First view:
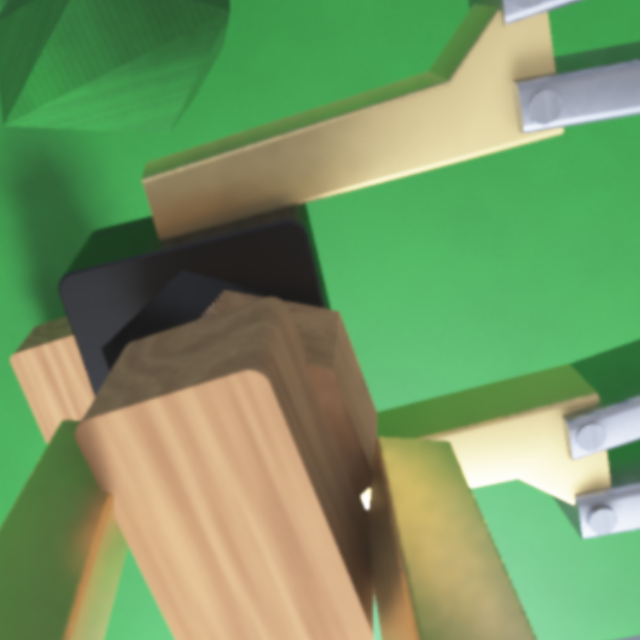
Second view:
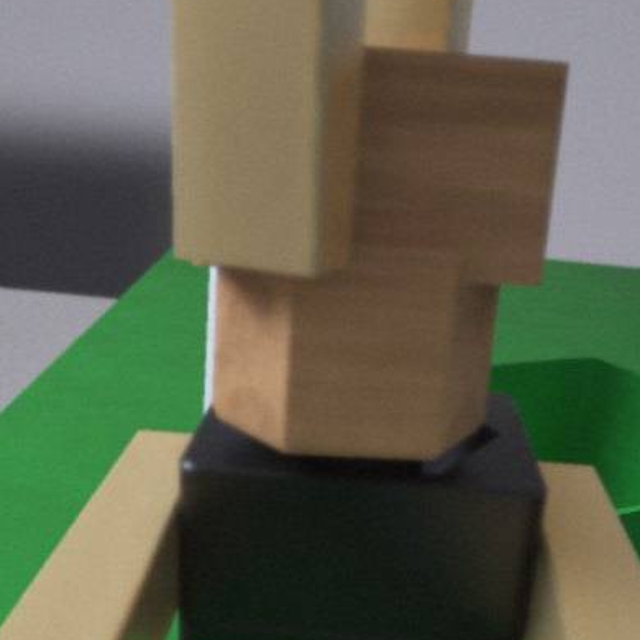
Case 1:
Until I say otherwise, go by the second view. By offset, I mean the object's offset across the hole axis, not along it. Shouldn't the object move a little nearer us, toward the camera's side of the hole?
No

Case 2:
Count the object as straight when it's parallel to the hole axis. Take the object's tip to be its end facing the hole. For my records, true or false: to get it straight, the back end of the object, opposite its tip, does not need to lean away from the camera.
True

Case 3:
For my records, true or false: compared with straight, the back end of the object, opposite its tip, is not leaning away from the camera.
False

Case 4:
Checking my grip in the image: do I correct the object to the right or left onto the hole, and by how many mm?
Right, 2.0 mm

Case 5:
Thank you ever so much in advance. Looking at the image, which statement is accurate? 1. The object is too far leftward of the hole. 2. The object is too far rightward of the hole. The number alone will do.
1

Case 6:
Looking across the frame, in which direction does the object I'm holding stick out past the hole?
To the left.
